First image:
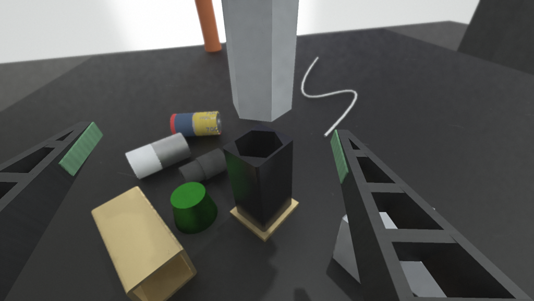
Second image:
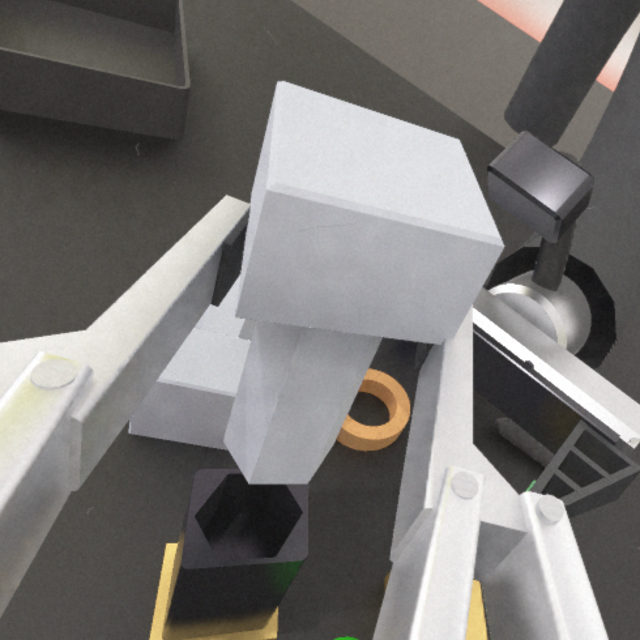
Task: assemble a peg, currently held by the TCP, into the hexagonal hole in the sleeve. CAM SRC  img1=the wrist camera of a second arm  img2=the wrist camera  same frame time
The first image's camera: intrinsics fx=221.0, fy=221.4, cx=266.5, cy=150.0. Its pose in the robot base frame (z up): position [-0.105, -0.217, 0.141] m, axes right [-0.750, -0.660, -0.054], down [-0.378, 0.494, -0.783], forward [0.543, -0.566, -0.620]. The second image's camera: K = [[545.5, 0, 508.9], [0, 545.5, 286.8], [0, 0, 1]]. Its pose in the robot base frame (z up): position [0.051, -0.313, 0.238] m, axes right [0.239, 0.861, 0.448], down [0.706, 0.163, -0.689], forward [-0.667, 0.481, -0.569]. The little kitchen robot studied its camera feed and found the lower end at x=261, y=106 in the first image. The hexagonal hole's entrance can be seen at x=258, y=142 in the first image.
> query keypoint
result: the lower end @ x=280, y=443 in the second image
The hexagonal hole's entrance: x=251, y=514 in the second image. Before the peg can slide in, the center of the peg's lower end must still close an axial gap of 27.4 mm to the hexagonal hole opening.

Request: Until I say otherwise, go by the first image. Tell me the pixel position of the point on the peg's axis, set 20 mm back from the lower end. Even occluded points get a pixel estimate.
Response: x=260, y=64
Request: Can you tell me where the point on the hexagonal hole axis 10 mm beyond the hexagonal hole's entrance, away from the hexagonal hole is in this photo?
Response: x=256, y=128
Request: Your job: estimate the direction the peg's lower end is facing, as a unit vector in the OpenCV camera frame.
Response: [0.01, 0.75, 0.66]
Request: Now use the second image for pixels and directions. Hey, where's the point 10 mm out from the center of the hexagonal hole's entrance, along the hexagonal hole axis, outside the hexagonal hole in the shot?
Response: x=257, y=498
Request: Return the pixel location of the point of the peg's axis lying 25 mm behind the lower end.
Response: x=301, y=386
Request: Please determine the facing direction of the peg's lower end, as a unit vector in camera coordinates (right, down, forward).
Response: [-0.44, 0.73, 0.52]
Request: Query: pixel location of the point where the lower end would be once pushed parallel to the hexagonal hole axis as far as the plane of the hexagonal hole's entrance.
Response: x=262, y=489
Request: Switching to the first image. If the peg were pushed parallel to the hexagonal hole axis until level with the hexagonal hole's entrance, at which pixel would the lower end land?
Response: x=265, y=150
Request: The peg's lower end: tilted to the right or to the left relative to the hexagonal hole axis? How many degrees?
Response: left, 2°
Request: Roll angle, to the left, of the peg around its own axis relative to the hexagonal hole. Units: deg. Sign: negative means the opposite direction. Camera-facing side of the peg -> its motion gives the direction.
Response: 0
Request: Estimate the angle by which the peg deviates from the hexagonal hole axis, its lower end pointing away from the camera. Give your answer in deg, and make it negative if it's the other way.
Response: 3
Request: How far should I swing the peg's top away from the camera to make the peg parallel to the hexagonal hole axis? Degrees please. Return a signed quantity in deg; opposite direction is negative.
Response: 3
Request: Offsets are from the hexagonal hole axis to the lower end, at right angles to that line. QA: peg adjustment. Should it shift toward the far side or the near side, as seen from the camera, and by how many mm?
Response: Far side, 7.3 mm
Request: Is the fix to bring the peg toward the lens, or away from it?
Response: Away from the lens, 7.3 mm.
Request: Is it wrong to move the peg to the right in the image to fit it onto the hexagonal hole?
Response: Yes
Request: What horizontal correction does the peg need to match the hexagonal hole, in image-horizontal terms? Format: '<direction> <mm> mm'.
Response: left 3.5 mm
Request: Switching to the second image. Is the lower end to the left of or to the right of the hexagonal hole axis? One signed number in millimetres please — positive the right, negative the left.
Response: 0.4
